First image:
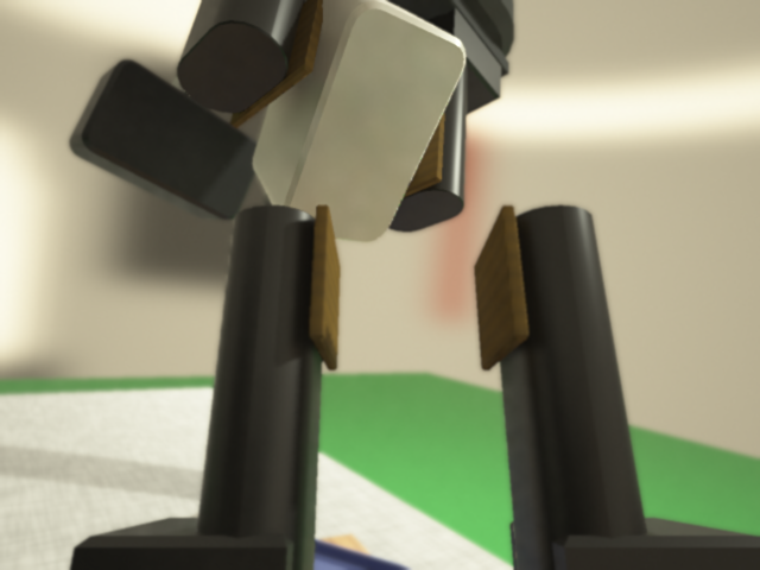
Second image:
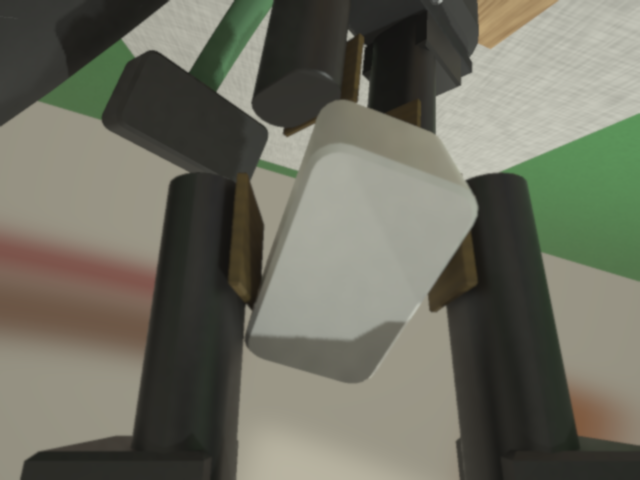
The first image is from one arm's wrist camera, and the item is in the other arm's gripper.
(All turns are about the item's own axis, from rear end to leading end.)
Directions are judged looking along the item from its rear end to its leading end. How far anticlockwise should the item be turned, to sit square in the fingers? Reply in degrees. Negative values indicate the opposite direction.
+20
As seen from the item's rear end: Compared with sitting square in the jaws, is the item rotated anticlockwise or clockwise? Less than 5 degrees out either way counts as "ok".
Clockwise
